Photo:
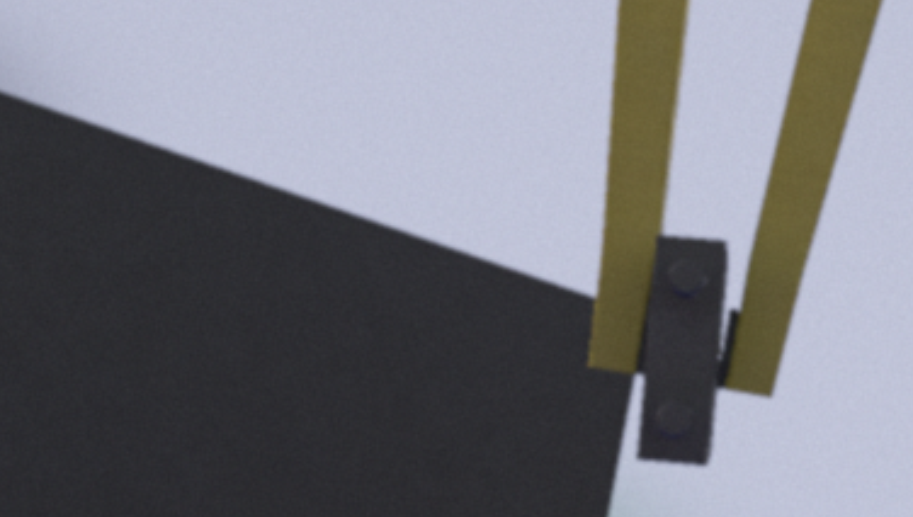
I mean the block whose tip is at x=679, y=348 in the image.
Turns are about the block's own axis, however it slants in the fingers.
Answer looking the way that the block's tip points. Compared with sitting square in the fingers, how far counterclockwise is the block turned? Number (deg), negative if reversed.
-5
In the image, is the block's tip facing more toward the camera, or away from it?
toward
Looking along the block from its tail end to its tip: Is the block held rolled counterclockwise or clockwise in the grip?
clockwise
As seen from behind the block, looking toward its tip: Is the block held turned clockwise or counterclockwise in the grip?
clockwise
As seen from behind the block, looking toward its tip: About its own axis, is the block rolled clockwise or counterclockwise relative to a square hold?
clockwise
